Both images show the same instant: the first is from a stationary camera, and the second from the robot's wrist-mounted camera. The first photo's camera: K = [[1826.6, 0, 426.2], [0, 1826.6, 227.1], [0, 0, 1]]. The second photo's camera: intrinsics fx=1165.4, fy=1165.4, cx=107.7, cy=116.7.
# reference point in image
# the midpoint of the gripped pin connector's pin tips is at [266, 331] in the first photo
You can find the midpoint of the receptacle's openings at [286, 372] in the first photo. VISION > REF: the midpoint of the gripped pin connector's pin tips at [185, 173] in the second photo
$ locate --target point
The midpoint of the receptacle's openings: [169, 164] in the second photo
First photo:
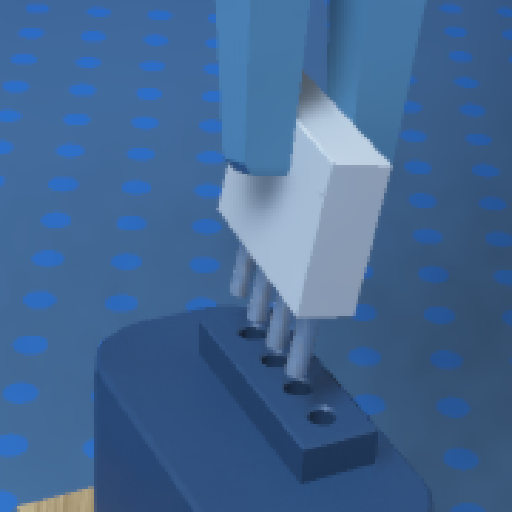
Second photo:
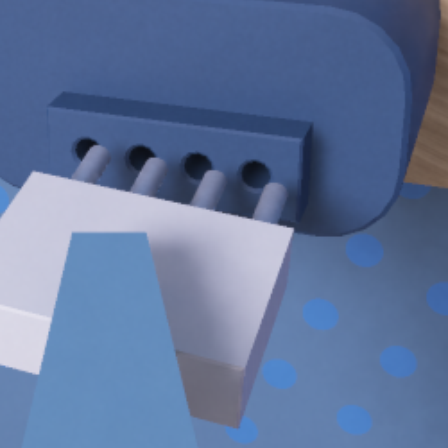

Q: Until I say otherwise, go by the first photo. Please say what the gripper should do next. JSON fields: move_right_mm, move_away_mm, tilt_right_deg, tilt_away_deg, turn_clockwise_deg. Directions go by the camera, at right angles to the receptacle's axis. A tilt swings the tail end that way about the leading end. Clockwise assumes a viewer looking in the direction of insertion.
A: {"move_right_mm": 3.3, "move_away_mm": -2.8, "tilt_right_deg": -8, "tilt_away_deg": -5, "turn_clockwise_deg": -5}
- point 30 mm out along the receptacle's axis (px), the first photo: [297, 198]
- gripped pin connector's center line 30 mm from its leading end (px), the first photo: [308, 152]
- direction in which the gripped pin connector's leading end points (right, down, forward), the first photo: [-0.23, 0.89, 0.40]
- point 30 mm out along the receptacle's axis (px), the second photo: [90, 268]
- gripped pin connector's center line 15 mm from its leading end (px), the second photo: [151, 242]
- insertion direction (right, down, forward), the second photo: [0.35, -0.36, 0.86]
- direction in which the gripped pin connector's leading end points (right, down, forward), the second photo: [0.33, -0.52, 0.79]
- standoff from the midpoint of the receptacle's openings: 5.3 mm
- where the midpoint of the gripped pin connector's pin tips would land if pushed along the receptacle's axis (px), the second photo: [197, 157]
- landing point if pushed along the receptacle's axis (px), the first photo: [265, 360]
